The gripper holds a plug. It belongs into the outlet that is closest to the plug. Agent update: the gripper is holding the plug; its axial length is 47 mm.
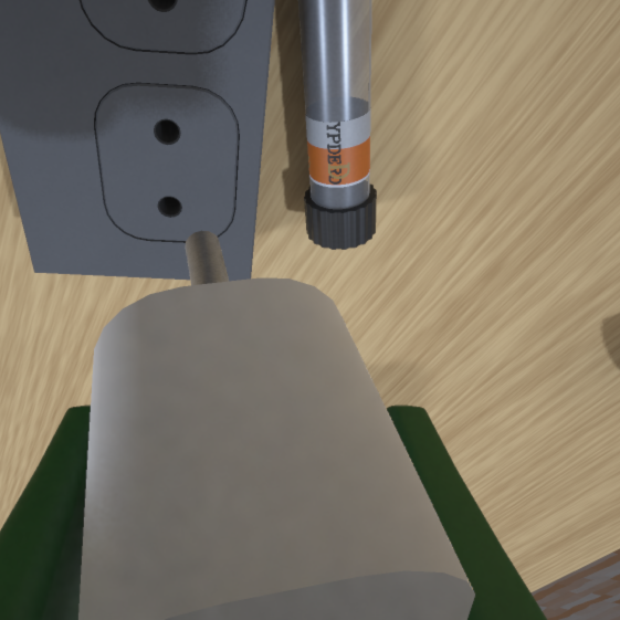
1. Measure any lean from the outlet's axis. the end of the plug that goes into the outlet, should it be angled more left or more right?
right
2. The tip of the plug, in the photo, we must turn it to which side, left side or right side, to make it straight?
right
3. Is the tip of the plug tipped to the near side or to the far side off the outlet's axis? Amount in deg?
3° to the far side
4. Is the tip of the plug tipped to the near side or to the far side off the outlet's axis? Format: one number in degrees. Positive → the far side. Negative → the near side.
+3
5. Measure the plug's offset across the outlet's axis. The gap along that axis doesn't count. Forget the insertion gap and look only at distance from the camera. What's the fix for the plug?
Move it away from the camera.
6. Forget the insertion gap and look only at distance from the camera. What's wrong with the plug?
Too close to the camera.
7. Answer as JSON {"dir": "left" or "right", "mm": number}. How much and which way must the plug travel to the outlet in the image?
{"dir": "left", "mm": 10}
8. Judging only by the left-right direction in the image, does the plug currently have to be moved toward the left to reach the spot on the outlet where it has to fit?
Yes
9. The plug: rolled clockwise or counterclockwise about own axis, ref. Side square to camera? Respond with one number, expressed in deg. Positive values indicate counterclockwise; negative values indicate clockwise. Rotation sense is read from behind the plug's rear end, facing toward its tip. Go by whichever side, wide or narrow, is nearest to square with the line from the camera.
-5
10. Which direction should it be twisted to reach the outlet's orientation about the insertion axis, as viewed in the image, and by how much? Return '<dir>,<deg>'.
clockwise,3
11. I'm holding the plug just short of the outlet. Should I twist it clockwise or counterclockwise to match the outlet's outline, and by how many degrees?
Clockwise, 3 degrees.
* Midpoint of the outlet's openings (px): [168, 171]
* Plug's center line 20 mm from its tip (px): [227, 416]
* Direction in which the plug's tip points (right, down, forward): [-0.18, -0.62, 0.76]
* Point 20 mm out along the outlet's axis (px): [157, 217]
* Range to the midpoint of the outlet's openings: 12.7 cm
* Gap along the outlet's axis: 56 mm
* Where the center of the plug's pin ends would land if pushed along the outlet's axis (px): [220, 132]
